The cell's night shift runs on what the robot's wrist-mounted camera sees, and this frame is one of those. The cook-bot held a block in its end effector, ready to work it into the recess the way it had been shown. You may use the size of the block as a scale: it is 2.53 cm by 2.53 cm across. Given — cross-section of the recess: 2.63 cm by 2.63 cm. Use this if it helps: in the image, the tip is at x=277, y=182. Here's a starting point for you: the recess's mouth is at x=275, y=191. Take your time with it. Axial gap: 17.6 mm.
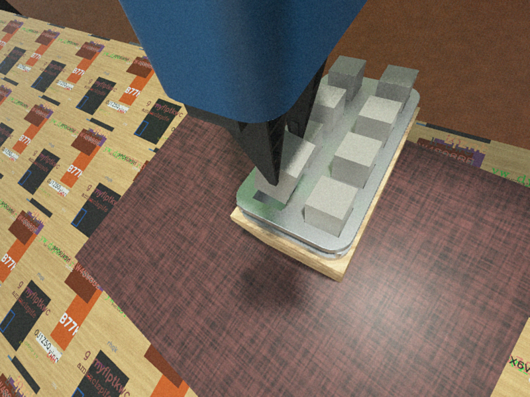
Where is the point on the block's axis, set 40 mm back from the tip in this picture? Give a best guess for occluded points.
x=286, y=152
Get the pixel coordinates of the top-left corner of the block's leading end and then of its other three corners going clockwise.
x=271, y=160, x=301, y=176, x=285, y=204, x=253, y=187
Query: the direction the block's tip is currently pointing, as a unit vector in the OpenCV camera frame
[-0.08, 0.38, 0.92]
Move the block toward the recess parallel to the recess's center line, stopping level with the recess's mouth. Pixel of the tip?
x=280, y=195
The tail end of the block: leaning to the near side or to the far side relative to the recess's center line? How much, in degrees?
Near side, 11.7°
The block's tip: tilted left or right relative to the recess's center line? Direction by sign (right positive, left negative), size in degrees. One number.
-11.0
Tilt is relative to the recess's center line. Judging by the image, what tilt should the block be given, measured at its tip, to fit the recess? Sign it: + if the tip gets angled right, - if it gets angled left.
11.0°
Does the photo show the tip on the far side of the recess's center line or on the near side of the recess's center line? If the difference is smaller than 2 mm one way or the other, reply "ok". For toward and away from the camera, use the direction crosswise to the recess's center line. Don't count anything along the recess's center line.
Near side
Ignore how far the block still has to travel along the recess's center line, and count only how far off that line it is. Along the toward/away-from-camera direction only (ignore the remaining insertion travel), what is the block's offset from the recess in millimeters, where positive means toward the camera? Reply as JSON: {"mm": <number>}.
{"mm": 3.9}
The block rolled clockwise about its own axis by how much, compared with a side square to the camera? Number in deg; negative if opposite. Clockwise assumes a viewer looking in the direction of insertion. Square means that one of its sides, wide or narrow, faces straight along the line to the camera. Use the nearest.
13.3
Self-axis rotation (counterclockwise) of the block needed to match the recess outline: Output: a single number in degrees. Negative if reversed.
-2.2
